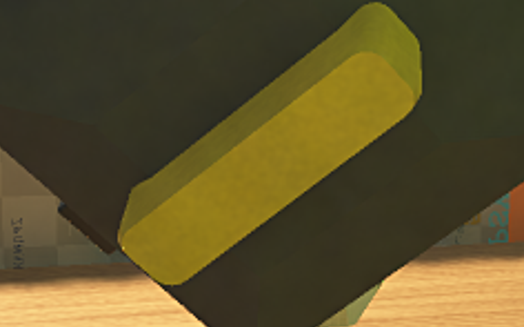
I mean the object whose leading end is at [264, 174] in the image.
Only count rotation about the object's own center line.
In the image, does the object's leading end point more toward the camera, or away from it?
toward

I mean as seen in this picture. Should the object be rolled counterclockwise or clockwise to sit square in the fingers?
clockwise
